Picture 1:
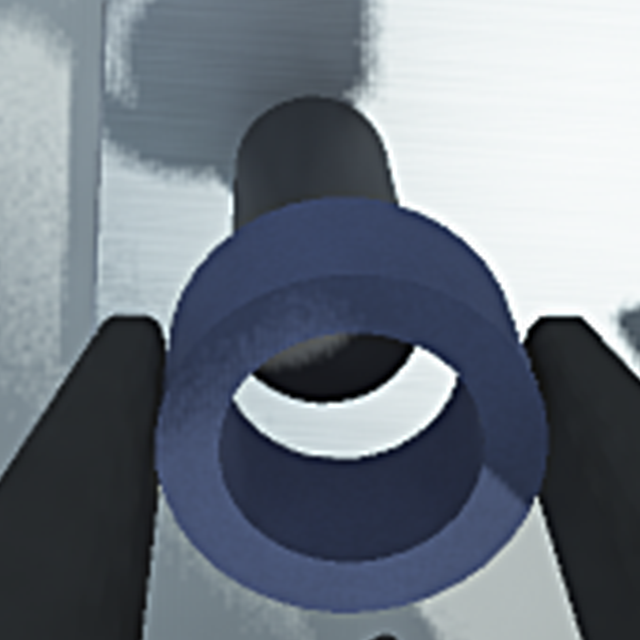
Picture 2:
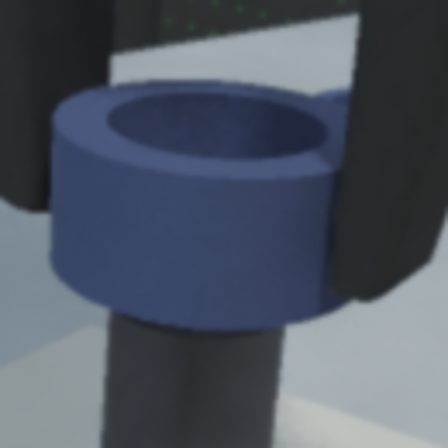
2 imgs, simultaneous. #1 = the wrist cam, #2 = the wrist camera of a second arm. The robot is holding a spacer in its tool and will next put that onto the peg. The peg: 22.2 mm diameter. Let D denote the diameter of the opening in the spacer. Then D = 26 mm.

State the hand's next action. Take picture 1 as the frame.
Move the spacer 1.4 mm left and 1.8 mm closer to the camera. Then slide it straight on.
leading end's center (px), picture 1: (341, 356)
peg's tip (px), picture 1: (325, 317)
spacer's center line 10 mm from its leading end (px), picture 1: (347, 406)
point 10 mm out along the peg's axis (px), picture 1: (329, 361)
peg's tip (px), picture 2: (198, 302)
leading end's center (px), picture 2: (207, 265)
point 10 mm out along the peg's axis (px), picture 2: (205, 226)
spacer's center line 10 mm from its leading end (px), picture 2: (213, 186)
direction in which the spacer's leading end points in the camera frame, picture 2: [-0.05, 0.90, 0.42]
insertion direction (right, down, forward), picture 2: [-0.06, 0.91, 0.40]
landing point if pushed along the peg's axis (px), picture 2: (203, 309)
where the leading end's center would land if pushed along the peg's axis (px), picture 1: (338, 330)
